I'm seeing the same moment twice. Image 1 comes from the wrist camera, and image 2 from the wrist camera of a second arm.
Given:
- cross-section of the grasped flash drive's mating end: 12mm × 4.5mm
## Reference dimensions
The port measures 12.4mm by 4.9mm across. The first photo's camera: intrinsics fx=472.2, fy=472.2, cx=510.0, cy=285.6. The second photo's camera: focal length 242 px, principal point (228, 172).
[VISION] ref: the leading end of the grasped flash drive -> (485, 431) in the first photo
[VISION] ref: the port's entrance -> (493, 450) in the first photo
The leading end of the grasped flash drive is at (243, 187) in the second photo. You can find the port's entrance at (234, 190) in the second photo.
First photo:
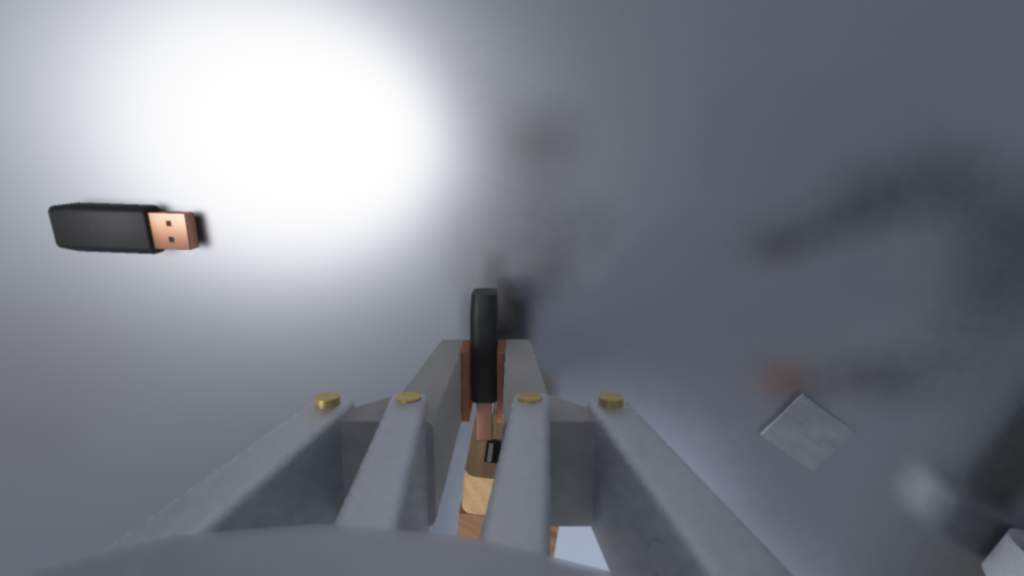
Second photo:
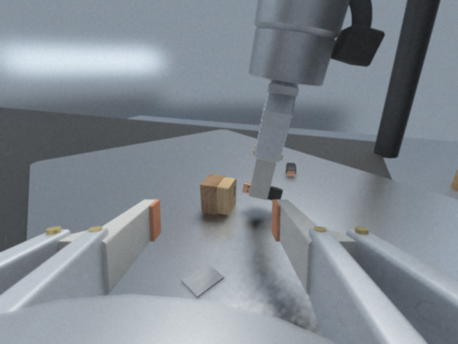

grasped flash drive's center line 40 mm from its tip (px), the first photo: (484, 303)
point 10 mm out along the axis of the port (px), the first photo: (496, 423)
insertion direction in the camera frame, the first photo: [-0.10, 0.95, 0.29]
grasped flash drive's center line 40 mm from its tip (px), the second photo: (278, 194)
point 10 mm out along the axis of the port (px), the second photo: (242, 191)
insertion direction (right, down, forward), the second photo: [-0.95, -0.11, 0.28]
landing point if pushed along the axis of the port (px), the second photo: (235, 185)
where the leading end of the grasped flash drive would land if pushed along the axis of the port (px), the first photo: (482, 459)

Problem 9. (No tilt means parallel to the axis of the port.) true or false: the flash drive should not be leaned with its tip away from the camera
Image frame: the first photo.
false

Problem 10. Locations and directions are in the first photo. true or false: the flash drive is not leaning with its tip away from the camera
true

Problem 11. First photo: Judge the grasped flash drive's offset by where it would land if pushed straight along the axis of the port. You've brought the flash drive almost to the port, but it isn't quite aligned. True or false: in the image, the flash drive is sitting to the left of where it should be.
True

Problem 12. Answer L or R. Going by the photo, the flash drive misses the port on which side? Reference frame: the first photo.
L

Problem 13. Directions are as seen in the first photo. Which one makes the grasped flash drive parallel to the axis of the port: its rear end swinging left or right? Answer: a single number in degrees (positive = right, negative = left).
6

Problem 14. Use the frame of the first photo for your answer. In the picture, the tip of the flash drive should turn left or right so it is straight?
left

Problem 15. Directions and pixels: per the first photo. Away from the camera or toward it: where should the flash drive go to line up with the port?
Away from it

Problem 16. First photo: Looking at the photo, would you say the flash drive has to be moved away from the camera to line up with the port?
Yes

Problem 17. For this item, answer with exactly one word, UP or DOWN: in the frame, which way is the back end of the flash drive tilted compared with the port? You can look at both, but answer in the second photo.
DOWN

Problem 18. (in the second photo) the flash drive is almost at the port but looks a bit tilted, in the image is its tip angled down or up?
its tip is angled up.
